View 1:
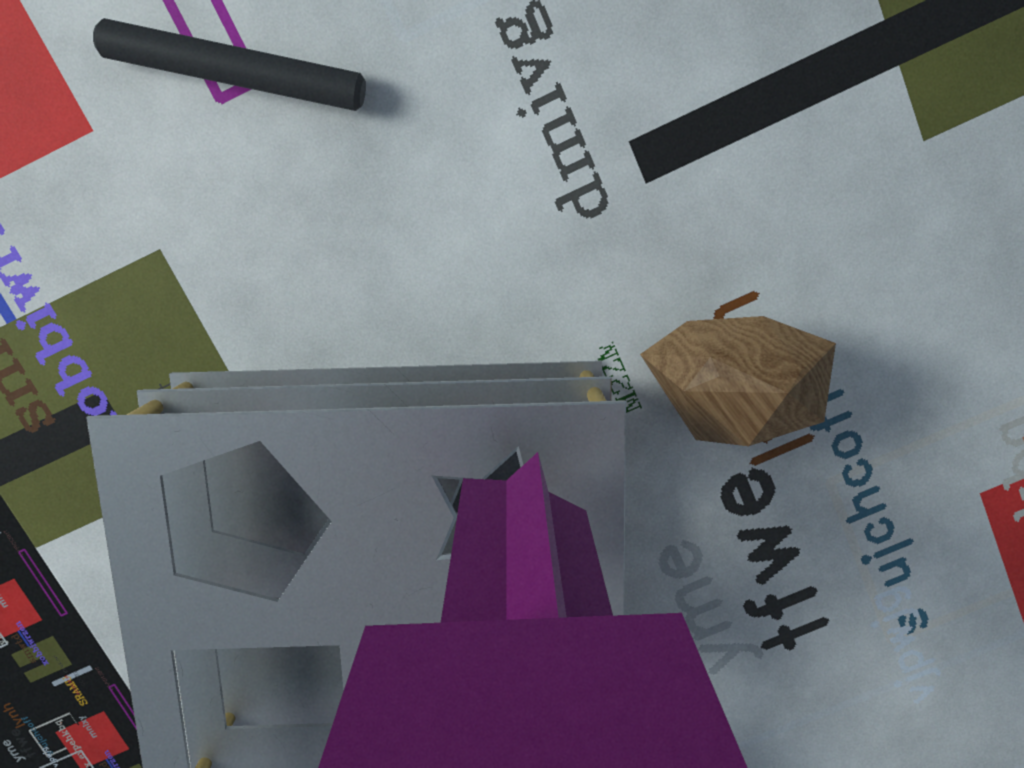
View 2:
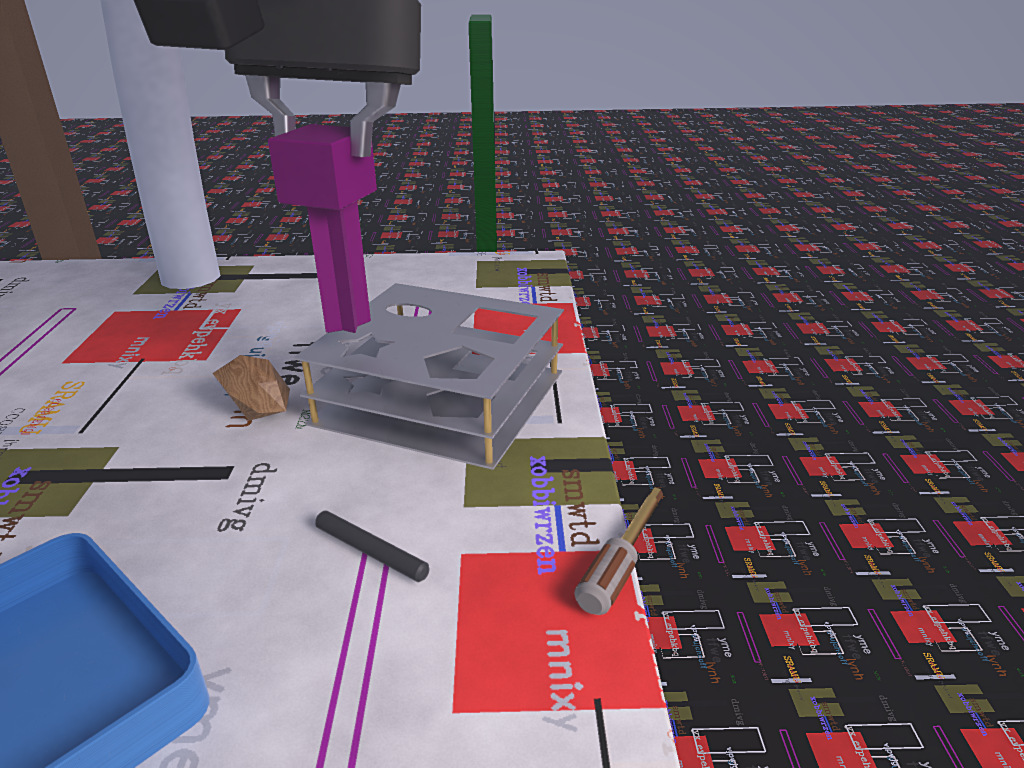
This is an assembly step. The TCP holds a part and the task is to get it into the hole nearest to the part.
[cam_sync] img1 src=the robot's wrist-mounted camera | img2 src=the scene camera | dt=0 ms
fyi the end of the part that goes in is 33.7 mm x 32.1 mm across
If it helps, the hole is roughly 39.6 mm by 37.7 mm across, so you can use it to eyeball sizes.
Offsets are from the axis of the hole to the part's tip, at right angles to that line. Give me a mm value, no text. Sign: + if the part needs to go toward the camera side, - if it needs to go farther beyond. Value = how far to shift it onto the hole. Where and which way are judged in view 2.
-4.2

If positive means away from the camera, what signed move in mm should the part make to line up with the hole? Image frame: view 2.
+4.2 mm

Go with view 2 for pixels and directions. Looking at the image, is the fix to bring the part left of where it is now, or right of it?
The fix is to bring it right.
